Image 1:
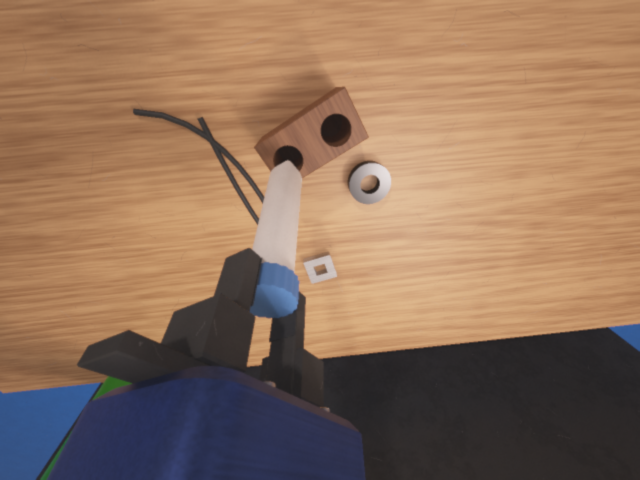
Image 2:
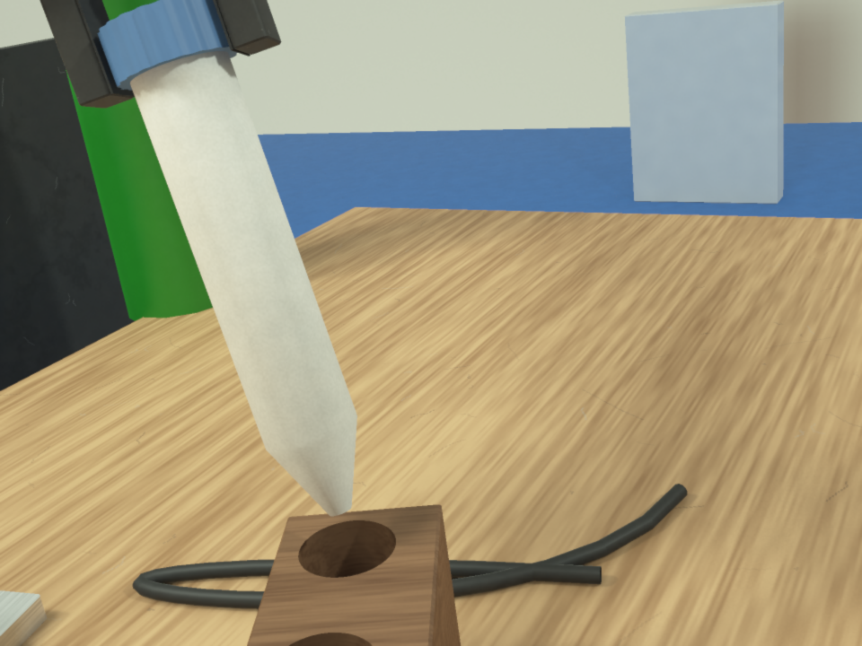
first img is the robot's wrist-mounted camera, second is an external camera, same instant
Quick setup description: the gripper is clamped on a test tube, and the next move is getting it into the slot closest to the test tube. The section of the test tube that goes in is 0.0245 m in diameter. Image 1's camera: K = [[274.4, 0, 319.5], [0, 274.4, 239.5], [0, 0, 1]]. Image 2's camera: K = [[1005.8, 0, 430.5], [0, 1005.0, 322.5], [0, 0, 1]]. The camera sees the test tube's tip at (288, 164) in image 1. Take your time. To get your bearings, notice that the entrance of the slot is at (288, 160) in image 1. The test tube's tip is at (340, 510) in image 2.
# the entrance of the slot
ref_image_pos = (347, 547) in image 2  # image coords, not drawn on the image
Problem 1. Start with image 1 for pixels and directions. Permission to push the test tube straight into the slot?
Not yet. Tilt the test tube's rear end 4 deg right and 17 deg up in the image, pivoting on its tip. Then push it straight in.
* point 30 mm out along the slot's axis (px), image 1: (287, 169)
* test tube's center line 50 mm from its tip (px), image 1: (282, 201)
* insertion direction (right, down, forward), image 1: [-0.07, -0.48, 0.87]
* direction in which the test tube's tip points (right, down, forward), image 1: [0.00, -0.71, 0.70]
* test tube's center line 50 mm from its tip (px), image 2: (274, 329)
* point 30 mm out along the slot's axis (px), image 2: (329, 446)
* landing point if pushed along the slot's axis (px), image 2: (347, 548)
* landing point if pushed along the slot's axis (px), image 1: (288, 160)
